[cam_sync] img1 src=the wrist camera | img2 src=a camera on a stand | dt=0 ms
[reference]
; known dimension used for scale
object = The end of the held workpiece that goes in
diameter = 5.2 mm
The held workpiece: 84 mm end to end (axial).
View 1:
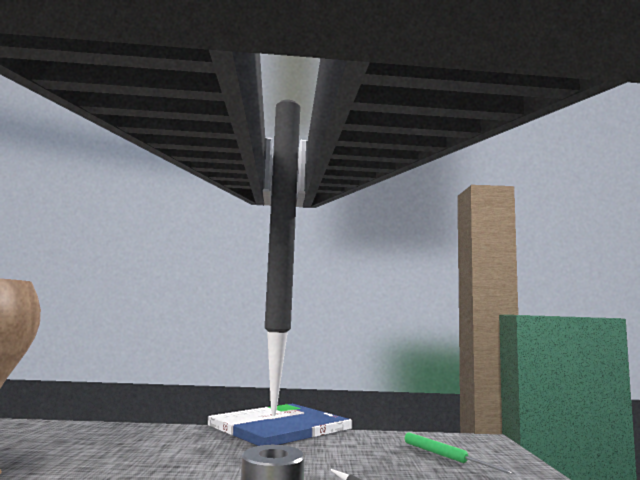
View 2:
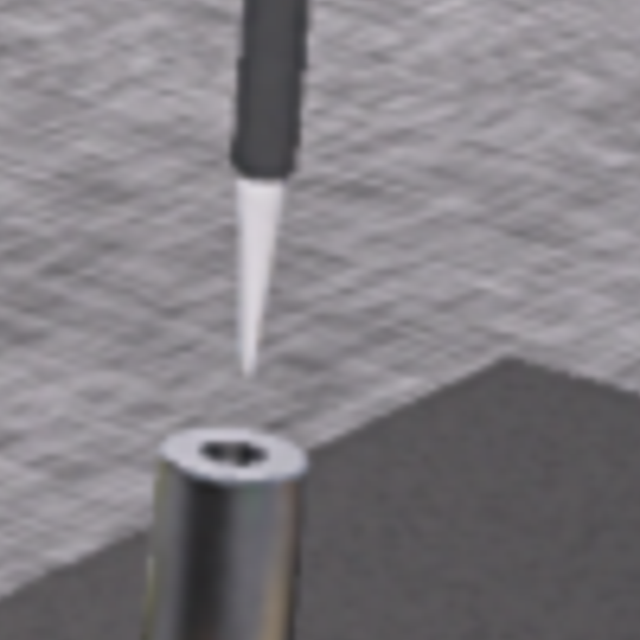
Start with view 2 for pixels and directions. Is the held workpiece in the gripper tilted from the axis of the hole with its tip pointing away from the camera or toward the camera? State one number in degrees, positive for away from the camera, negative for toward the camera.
0.0
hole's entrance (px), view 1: (273, 453)
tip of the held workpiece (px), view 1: (273, 416)
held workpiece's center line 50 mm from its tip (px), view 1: (282, 221)
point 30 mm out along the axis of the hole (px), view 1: (279, 330)
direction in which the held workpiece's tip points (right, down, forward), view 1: [-0.03, 0.99, -0.15]
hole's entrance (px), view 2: (233, 453)
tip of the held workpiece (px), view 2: (247, 371)
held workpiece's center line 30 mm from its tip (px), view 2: (269, 89)
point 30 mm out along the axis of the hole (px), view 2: (257, 172)
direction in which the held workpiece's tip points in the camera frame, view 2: [-0.07, 0.98, 0.18]
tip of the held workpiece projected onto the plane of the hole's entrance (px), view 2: (240, 453)
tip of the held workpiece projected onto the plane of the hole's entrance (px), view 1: (271, 452)
